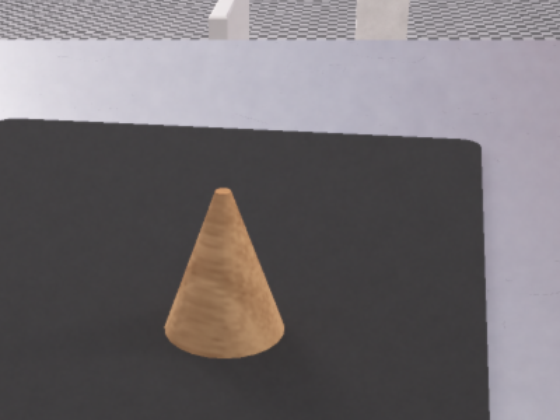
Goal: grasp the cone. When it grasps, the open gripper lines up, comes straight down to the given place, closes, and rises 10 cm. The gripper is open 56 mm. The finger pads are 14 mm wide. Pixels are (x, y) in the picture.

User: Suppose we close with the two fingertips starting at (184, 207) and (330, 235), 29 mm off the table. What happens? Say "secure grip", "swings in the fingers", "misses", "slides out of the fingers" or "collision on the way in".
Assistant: misses
